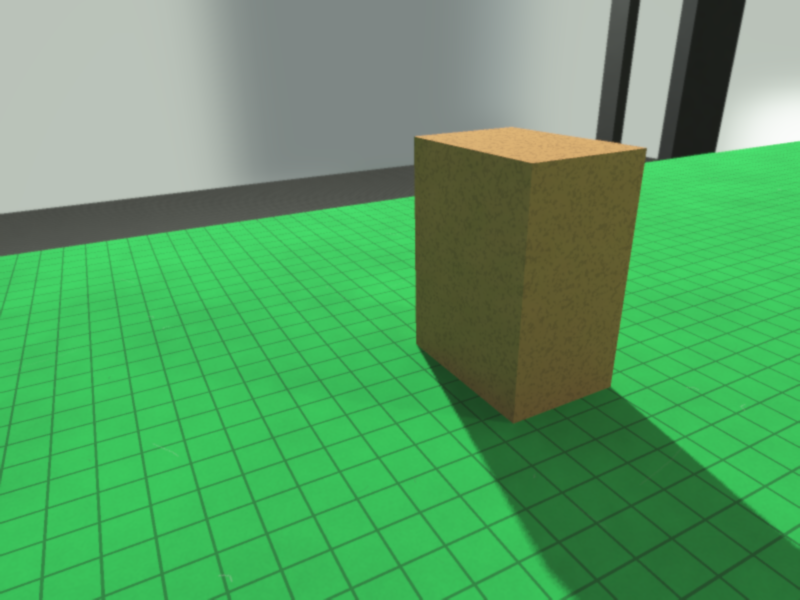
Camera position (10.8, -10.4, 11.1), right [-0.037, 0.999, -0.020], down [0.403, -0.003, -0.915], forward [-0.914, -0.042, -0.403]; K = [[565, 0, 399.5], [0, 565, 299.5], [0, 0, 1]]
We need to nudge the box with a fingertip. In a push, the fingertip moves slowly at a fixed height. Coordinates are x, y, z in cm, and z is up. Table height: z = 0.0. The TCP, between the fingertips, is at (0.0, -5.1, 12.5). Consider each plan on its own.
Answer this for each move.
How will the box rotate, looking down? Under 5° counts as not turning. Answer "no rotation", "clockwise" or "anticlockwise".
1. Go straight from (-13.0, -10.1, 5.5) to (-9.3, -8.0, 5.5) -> no rotation
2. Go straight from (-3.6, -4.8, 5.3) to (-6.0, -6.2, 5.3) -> no rotation
